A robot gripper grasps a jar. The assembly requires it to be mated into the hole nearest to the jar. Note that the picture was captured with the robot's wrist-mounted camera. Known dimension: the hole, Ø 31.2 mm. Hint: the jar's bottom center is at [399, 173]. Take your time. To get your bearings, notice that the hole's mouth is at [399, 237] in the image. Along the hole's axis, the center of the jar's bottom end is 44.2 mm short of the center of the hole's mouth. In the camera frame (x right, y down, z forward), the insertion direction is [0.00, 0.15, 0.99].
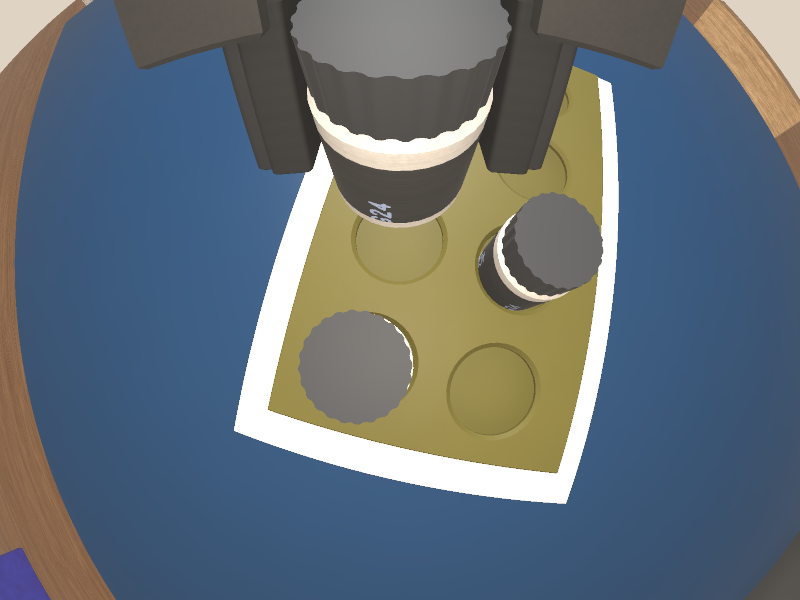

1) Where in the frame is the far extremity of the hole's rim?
[399, 196]
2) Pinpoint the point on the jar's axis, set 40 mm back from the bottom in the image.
[400, 37]
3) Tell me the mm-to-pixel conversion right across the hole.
2.9
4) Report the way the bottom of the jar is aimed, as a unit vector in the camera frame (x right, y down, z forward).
[0.00, 0.14, 0.99]
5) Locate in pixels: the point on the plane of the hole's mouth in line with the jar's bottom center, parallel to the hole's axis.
[399, 234]
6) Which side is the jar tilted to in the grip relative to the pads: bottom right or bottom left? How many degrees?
0°
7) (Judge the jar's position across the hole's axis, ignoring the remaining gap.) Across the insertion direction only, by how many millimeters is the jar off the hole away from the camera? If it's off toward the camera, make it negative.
+0.9 mm
